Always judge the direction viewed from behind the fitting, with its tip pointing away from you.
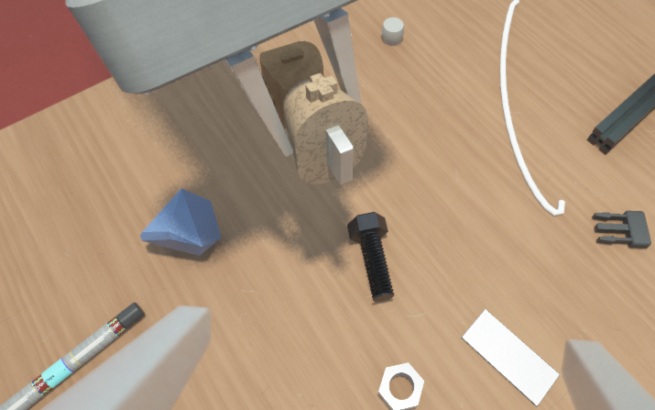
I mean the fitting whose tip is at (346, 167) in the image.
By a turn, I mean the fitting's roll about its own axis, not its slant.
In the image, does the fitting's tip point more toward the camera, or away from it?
toward
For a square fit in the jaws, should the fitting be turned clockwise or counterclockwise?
clockwise
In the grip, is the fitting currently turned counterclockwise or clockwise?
counterclockwise
